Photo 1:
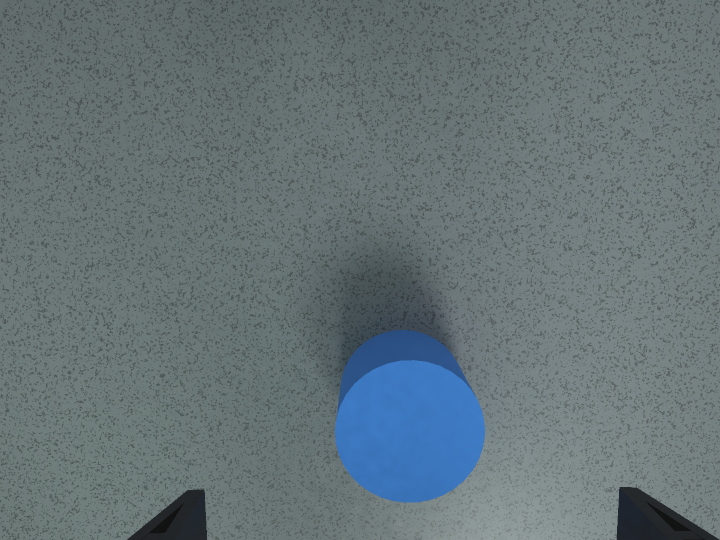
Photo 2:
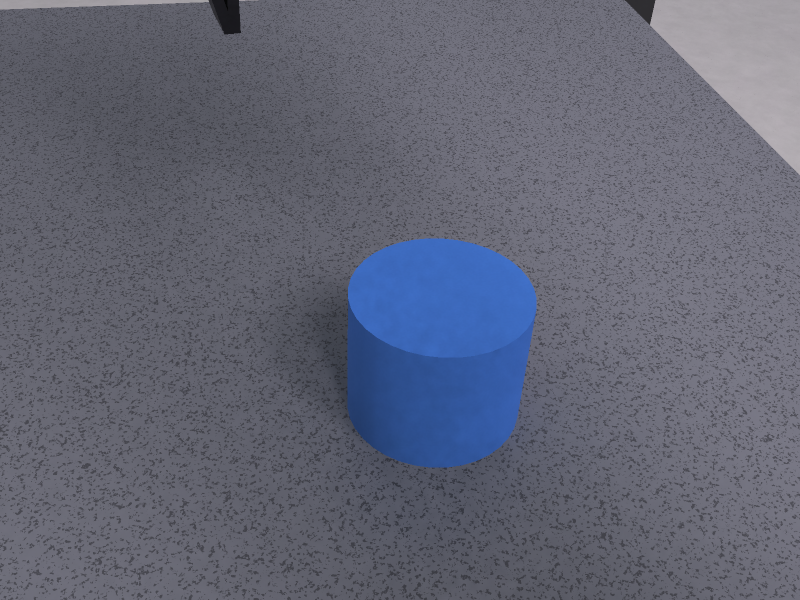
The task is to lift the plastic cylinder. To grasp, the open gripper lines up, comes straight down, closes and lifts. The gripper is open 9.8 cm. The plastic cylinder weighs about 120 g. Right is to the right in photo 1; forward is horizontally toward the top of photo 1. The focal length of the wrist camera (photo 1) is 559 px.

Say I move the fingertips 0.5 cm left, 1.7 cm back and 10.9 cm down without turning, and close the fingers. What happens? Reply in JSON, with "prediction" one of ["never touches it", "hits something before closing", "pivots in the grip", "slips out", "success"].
{"prediction": "success"}
